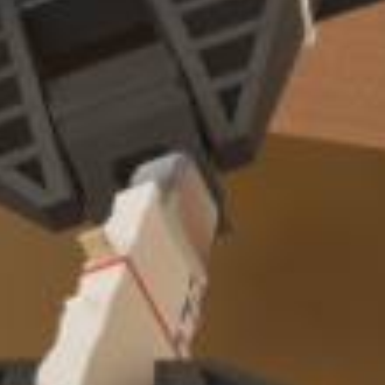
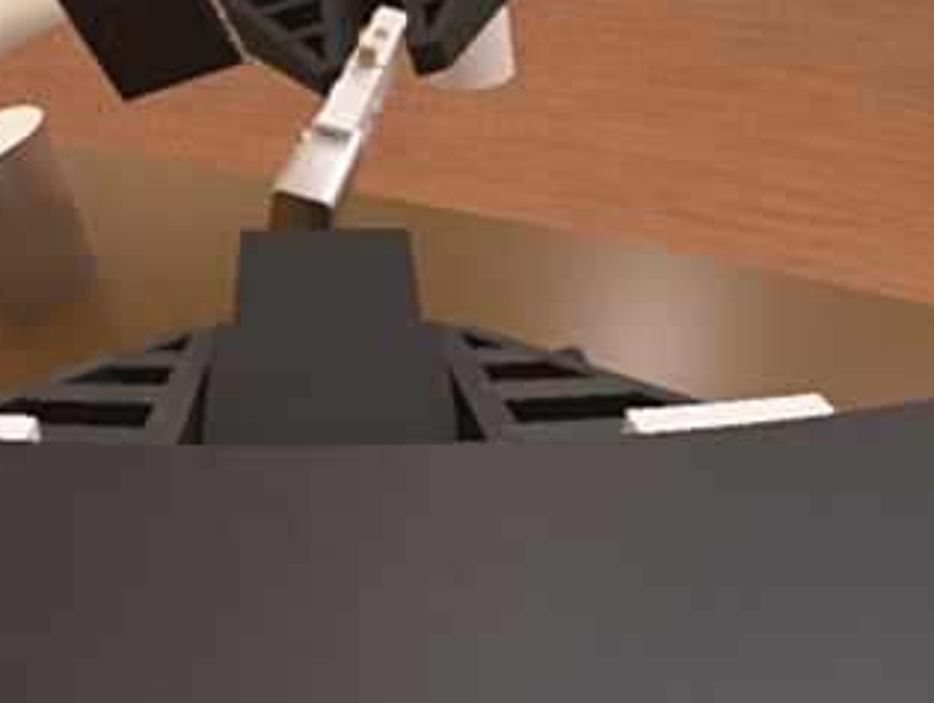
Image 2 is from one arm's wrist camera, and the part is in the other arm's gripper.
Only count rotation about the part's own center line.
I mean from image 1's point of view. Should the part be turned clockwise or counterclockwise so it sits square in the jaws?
clockwise
